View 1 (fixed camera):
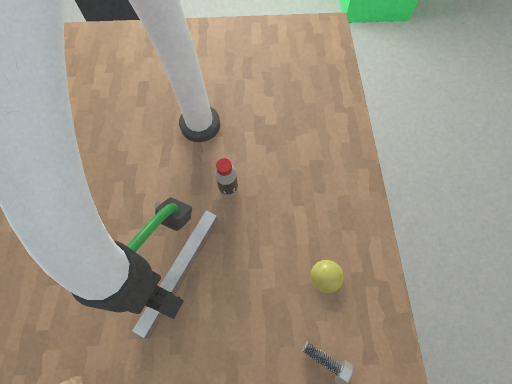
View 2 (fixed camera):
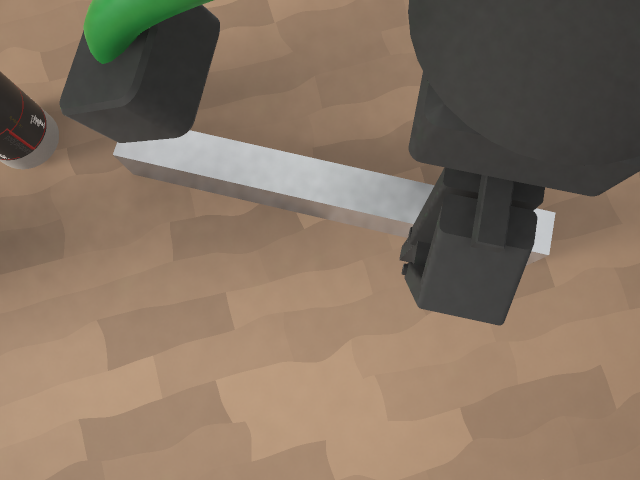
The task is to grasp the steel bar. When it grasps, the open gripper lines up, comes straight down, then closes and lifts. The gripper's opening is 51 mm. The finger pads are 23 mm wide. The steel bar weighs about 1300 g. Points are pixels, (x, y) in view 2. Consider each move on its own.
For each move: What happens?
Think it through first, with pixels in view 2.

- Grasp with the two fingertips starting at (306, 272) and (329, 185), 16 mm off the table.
Way in: a finger hits the steel bar at (309, 170).
Answer: A finger hits the steel bar on the way in.

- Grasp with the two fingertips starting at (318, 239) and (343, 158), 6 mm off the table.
Way in: clear.
The fingers overlap it by 25 mm from their tips.
Width at the pads: 24 mm
Once gripped, the pads press on it head-on.
Weight: about 1300 g
Center of mass: (330, 192), 1 mm horizontally from the middle of where it's gripped
The pads can hold that.
Answer: It's held firmly, and lifts cleanly.

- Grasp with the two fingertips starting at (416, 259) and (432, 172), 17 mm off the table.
Way in: clear.
The fingers overlap it by 14 mm from their tips.
Width at the pads: 23 mm
Once gripped, the pads press on it head-on.
Weight: about 1300 g
Center of mass: (330, 192), 54 mm horizontally from the middle of where it's gripped
That's more twist than the pads can resist.
Answer: It swings in the fingers, since they grip too far from its center of mass.
